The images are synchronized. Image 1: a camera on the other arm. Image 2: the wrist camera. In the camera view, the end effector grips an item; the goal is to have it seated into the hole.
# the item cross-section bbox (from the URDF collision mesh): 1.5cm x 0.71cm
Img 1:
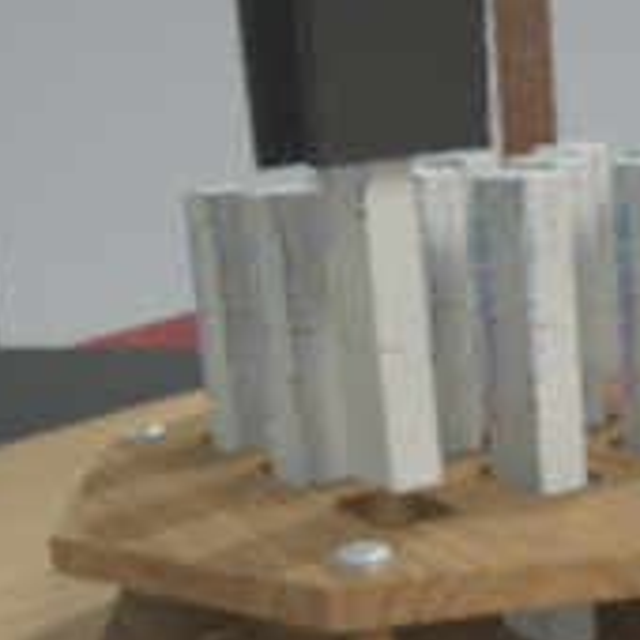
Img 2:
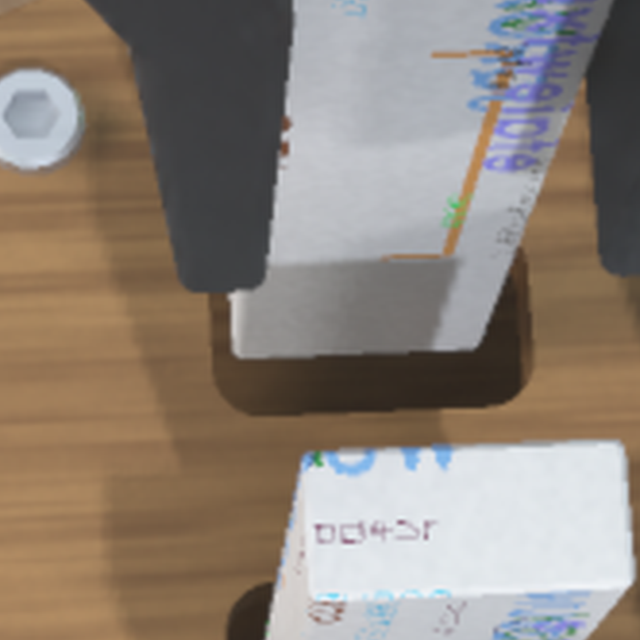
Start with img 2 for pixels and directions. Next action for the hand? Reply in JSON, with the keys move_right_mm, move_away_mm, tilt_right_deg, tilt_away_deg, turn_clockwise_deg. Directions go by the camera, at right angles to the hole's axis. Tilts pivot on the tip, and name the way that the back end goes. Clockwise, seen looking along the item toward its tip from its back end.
{"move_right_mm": 1.3, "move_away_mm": 0.4, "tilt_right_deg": 0, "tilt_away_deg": 0, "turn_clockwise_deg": 0}
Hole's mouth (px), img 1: [393, 506]
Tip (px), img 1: [394, 478]
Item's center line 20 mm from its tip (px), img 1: [379, 331]
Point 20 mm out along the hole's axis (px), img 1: [378, 361]
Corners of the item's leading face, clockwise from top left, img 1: [348, 473], [395, 463], [443, 483], [394, 494]
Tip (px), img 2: [353, 299]
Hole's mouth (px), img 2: [370, 317]
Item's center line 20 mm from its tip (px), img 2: [379, 186]
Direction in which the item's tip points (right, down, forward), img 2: [-0.04, 0.17, 0.98]
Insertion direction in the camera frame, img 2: [-0.04, 0.17, 0.98]
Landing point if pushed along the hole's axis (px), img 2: [348, 319]
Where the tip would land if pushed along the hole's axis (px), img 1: [397, 508]
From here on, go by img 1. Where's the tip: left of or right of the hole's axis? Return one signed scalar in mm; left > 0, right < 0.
-0.6
